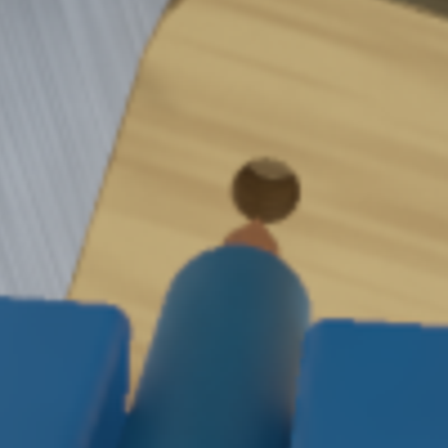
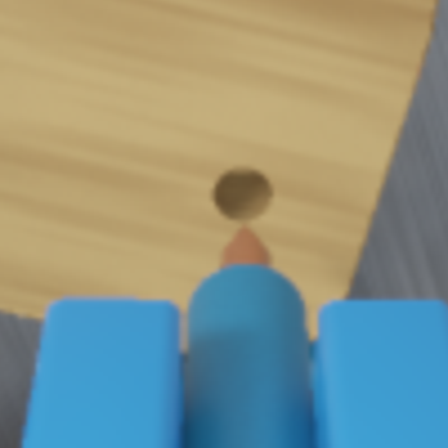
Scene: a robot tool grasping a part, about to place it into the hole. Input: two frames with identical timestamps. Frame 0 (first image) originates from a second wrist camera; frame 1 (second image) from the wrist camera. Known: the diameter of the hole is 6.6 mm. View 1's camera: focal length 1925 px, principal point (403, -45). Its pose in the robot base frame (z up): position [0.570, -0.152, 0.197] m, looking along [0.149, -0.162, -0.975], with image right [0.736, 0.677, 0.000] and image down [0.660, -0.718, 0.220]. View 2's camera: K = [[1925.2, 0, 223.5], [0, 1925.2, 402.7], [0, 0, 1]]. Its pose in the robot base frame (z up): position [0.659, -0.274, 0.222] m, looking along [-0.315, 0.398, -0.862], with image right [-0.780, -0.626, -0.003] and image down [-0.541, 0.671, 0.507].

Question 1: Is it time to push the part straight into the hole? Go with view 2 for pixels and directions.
Yes. It's lined up and straight, so push it straight in.
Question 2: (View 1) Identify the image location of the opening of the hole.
(265, 191)
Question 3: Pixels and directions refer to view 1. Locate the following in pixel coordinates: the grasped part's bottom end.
(256, 222)
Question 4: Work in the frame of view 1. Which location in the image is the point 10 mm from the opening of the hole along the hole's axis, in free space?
(258, 229)
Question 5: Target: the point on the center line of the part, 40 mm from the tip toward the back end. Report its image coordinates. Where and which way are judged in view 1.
(213, 427)
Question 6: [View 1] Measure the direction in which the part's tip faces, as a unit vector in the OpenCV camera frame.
[0.00, -0.22, 0.98]
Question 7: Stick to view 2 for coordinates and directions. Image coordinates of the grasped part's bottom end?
(245, 228)
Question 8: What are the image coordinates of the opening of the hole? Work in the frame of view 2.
(242, 194)
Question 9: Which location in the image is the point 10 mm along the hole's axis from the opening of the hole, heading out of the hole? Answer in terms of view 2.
(243, 233)
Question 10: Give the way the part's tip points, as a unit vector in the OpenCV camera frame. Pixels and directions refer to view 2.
[0.00, -0.51, 0.86]
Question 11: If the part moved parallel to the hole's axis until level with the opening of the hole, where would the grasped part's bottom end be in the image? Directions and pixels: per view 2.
(244, 195)
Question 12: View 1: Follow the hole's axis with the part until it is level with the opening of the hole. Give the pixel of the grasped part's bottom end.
(263, 190)
